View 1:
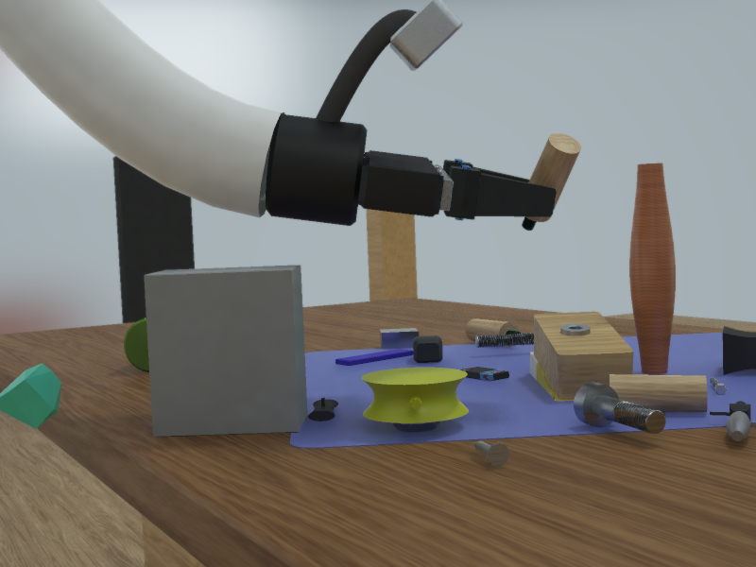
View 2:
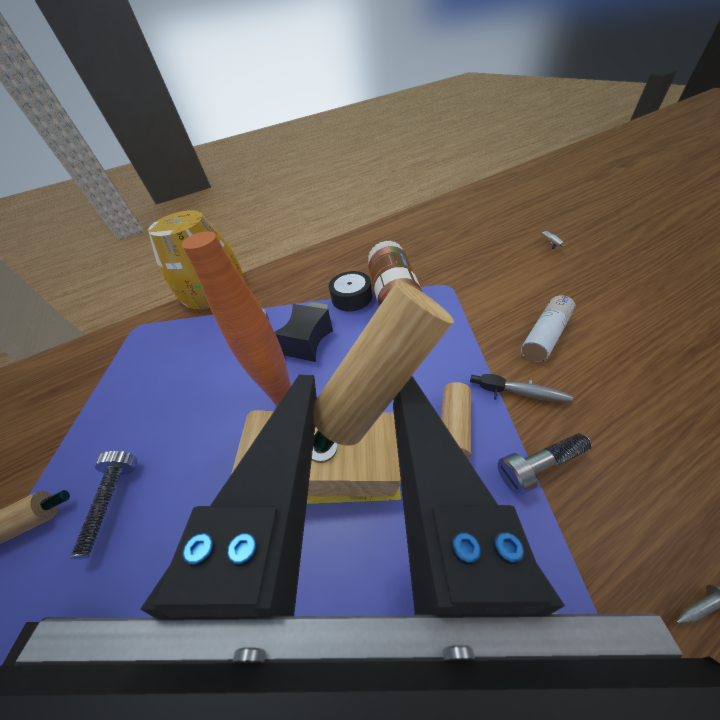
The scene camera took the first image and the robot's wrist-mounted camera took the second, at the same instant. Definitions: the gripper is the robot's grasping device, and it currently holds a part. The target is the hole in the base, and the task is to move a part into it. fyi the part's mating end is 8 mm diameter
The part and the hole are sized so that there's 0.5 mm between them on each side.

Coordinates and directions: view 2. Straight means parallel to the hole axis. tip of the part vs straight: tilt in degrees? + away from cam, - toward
-12°
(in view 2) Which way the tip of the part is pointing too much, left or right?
It points too much to the left.
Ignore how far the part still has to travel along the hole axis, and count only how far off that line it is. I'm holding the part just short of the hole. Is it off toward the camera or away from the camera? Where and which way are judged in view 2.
It's off toward the camera.
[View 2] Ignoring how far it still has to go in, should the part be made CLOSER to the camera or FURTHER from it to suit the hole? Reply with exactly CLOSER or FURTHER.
FURTHER
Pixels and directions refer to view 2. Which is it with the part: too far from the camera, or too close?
Too close to the camera, 32.2 mm.
